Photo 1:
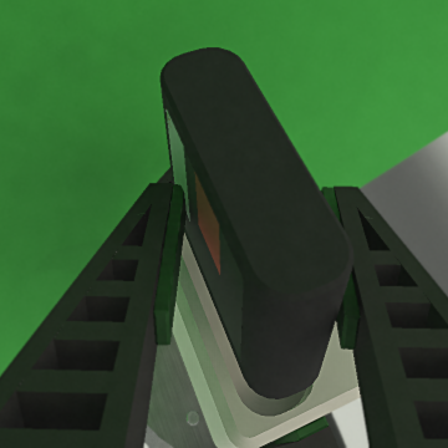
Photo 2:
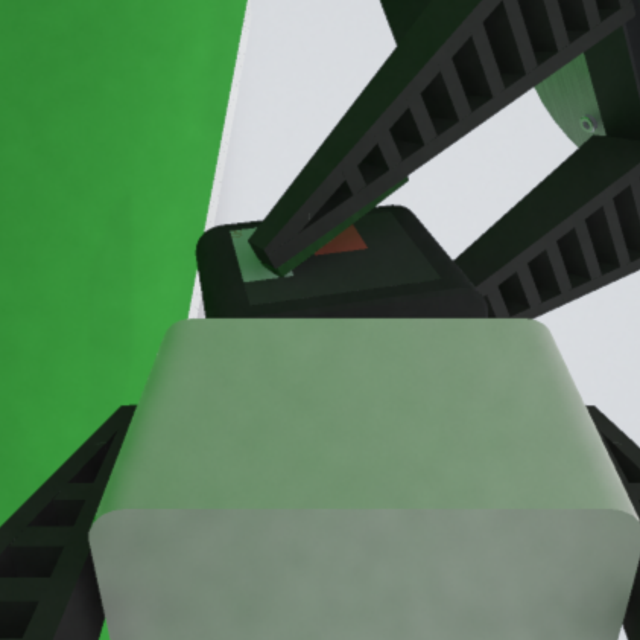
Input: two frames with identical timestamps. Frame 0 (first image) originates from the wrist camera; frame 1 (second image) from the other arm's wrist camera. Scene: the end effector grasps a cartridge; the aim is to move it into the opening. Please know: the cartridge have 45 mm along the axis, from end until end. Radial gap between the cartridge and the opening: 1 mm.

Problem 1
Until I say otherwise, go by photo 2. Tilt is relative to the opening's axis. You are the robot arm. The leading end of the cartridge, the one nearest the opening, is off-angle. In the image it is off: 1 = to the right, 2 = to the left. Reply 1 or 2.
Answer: 1

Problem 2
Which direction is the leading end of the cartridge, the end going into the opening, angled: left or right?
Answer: right
